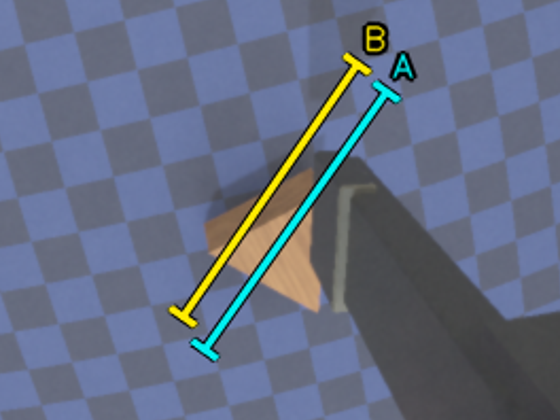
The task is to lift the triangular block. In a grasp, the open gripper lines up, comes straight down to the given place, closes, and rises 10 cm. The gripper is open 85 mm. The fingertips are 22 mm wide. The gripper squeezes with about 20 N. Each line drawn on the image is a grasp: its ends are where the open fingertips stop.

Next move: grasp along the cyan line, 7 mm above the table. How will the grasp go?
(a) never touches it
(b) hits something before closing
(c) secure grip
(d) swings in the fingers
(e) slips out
c
